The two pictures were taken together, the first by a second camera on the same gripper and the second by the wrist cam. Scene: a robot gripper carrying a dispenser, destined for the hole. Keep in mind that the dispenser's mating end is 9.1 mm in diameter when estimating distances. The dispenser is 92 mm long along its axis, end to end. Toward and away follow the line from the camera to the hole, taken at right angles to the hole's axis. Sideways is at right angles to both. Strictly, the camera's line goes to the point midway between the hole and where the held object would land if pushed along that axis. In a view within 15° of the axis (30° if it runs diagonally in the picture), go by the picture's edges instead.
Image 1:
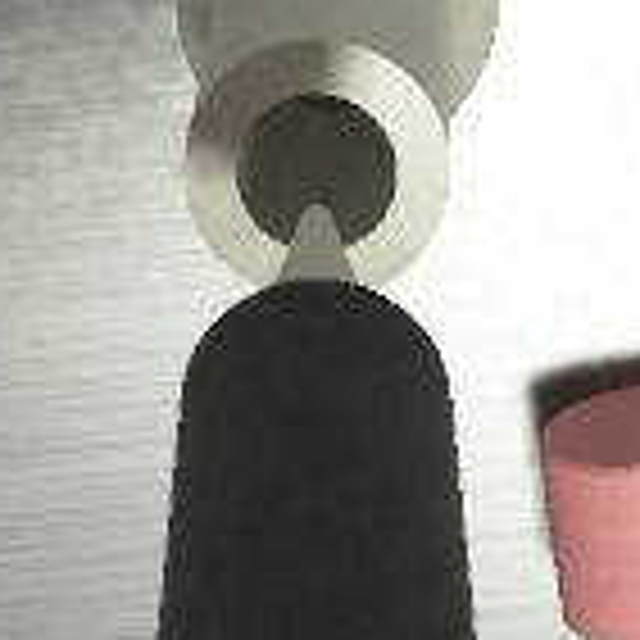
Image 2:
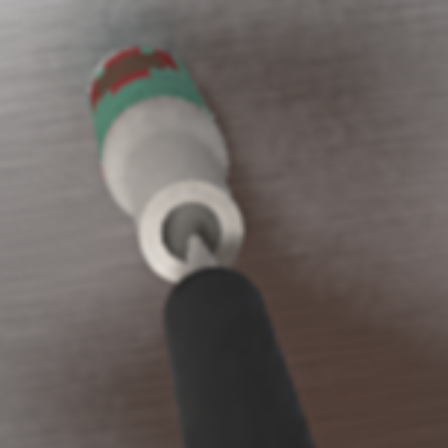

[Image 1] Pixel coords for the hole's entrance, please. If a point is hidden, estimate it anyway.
[316, 174]

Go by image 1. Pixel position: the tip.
[316, 219]

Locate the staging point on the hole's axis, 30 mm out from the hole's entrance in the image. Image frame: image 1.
[296, 348]

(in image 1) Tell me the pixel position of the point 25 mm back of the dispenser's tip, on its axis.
[316, 369]

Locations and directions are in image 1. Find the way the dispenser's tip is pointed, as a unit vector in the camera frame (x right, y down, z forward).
[0.00, -0.52, 0.85]

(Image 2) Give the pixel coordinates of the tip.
[194, 241]

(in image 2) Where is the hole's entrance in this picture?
[191, 232]

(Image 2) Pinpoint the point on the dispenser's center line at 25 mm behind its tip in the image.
[210, 302]

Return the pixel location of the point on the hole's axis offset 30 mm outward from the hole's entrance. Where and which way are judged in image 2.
[217, 303]

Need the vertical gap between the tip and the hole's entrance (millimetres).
6.4

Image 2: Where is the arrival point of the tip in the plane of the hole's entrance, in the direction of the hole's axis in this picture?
[189, 227]

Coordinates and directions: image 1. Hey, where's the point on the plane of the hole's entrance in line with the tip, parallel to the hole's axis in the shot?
[320, 185]

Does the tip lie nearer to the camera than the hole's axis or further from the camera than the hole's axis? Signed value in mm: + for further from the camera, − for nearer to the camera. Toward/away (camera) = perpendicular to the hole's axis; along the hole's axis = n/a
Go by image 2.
-0.8

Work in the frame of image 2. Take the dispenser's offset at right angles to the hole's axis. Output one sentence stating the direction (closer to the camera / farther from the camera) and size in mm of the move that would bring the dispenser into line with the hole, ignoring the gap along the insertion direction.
Move it 0.8 mm farther from the camera.

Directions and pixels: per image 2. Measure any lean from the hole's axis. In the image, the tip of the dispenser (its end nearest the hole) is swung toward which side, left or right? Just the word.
right

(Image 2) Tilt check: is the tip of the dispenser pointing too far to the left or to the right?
right
